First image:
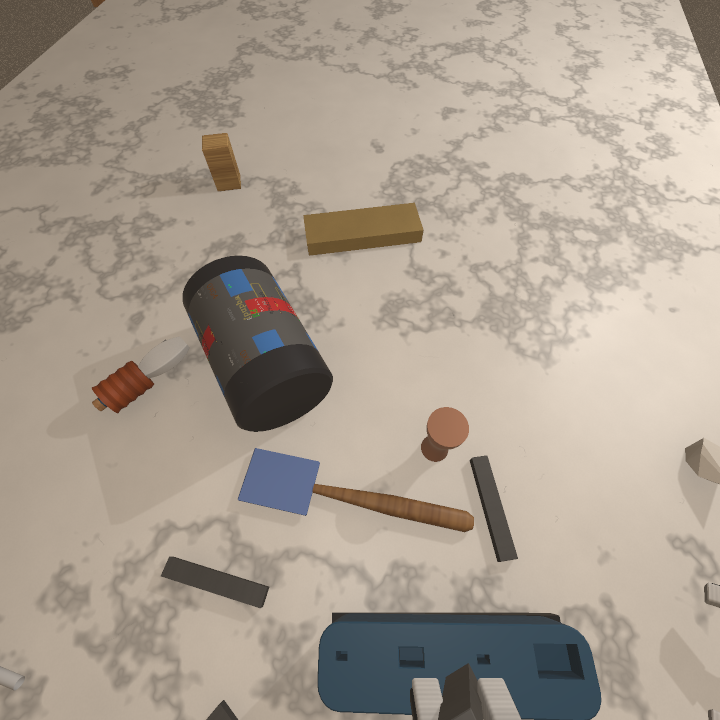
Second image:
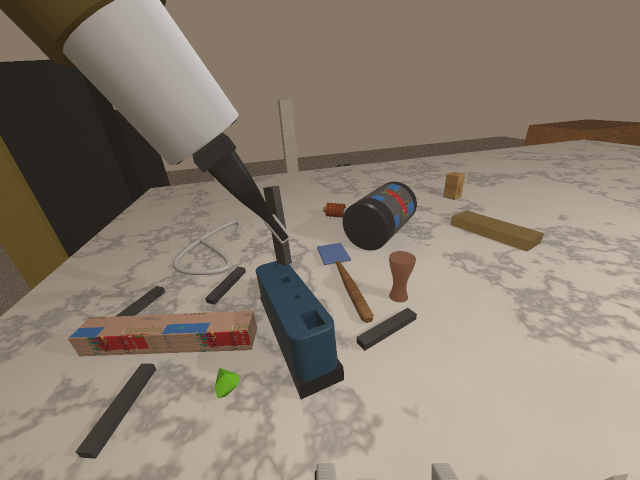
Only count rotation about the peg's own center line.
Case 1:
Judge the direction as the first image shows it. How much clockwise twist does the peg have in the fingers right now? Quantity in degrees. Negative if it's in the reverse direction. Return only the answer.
-27

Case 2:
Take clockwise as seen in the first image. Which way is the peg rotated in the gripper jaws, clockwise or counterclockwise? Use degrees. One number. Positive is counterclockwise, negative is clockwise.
27

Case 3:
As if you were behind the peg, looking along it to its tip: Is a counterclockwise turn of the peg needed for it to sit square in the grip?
No

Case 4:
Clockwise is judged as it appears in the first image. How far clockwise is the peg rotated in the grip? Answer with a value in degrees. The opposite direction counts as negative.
-27
